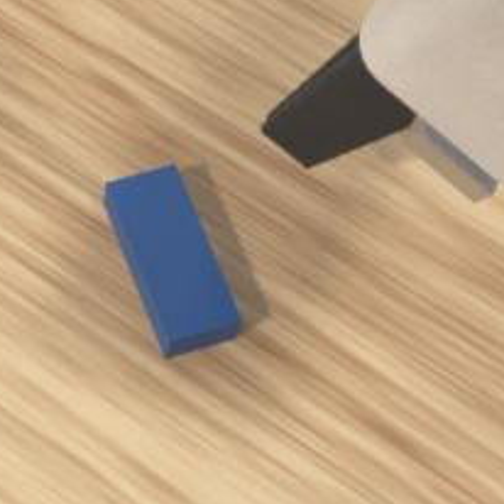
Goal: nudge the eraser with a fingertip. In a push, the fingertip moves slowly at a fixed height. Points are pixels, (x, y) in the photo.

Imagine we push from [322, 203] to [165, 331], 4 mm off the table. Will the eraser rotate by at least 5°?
Yes
